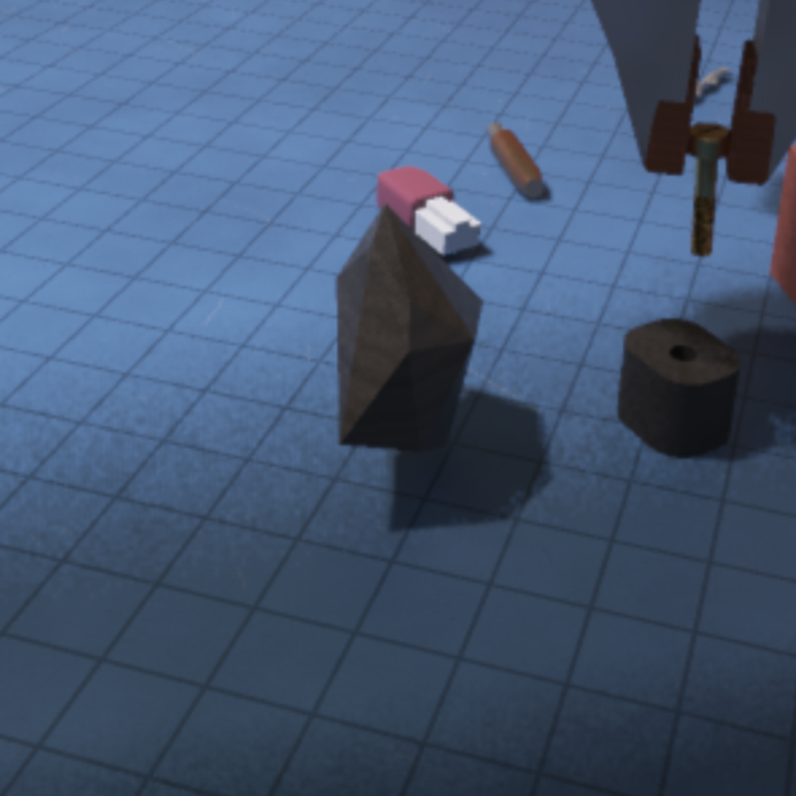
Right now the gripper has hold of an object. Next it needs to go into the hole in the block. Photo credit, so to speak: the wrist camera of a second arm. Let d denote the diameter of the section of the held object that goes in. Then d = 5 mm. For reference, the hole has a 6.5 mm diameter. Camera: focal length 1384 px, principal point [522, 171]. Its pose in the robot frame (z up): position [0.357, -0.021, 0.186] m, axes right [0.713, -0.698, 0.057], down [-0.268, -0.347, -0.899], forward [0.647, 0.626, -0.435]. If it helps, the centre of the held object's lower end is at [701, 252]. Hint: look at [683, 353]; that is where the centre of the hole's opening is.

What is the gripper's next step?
Tilt the object's tail end 3 deg right, pivoting on its tip. Shift the object 1 mm left and 12 mm toward the camera. Then push it straight in.
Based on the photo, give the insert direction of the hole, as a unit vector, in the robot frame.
[0.00, 0.00, -1.00]
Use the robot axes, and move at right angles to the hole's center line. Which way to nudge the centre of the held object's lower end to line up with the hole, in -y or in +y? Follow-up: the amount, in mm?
-y, 6 mm
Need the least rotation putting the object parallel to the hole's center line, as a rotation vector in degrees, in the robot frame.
[3, 2, 0]
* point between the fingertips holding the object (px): [704, 166]
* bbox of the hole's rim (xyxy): [668, 345, 697, 361]
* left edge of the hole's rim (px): [668, 351]
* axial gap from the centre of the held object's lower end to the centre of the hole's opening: 19 mm
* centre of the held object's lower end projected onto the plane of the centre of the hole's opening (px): [691, 326]
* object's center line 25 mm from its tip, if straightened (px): [714, 150]
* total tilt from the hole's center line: 3 deg
